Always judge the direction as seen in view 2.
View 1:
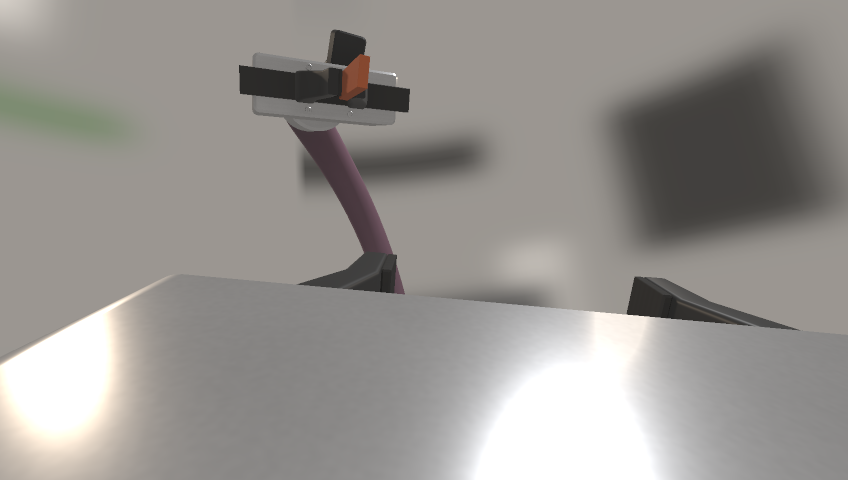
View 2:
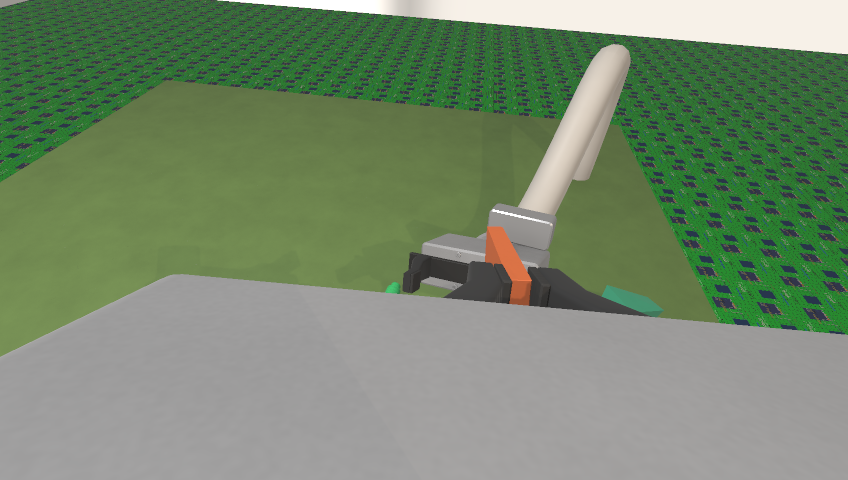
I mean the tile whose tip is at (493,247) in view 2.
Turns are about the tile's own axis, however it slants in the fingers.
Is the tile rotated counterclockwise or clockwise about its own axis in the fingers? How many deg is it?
4° counterclockwise
